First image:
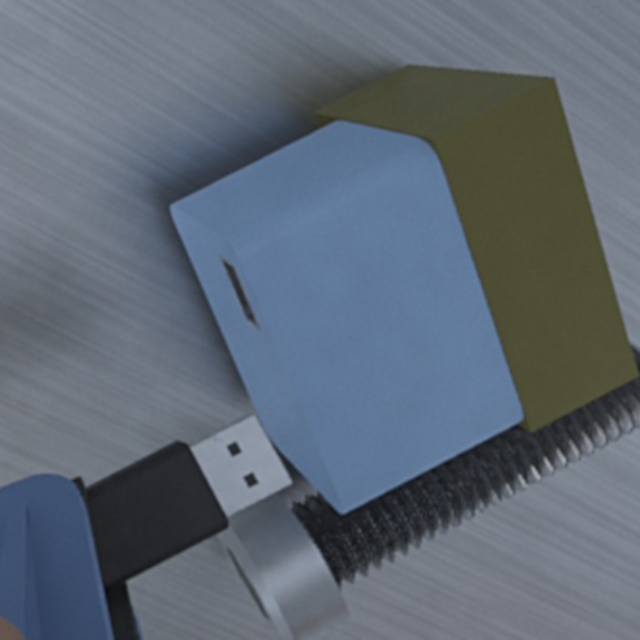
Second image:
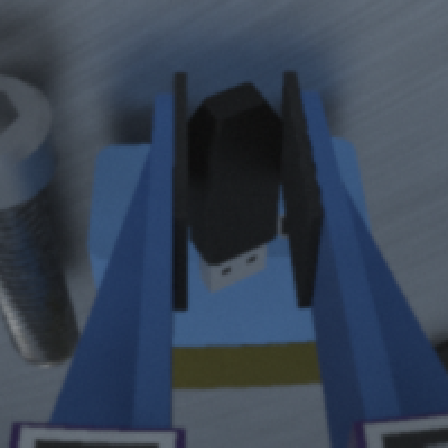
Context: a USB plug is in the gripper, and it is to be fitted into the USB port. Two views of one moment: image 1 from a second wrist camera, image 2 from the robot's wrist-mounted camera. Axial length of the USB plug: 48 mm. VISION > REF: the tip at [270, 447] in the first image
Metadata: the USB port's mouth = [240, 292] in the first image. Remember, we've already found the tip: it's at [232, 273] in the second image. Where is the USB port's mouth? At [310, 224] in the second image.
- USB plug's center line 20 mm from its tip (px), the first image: [160, 504]
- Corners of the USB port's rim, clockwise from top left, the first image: [221, 258], [233, 266], [258, 327], [246, 317]
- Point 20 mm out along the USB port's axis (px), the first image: [139, 344]
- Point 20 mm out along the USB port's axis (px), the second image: [316, 165]
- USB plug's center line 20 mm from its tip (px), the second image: [233, 211]
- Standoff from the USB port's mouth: 10.1 mm
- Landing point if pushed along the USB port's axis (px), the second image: [232, 300]
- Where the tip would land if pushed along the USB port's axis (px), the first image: [326, 418]

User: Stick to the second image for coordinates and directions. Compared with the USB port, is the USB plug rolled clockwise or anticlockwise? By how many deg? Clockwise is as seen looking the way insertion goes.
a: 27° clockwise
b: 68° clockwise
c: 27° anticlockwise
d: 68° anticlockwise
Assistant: c

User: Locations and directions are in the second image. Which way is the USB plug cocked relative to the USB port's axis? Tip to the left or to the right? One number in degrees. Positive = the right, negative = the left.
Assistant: 0

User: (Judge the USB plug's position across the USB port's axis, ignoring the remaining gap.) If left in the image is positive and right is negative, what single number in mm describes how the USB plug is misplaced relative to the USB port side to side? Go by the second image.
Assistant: +15.0 mm

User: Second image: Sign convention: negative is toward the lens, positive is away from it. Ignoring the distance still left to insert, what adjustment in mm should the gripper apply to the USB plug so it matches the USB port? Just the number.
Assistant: 20.7

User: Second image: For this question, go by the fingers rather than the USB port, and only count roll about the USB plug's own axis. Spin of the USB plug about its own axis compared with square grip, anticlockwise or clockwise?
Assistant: Anticlockwise
